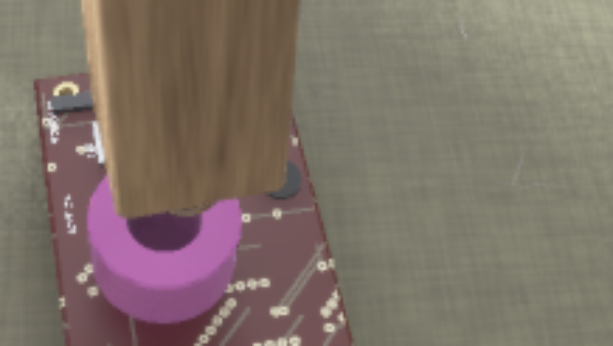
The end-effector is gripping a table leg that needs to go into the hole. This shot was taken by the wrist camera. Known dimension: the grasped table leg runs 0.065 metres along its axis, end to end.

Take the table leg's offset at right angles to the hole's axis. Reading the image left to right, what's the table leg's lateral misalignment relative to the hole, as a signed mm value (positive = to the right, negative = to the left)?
+2.7 mm
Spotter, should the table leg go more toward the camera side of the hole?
No
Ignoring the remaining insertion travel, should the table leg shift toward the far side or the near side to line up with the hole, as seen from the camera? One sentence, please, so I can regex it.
It should shift toward the far side.
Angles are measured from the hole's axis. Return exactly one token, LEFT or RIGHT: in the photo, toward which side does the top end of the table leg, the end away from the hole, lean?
LEFT
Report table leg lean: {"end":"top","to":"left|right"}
{"end":"top","to":"left"}
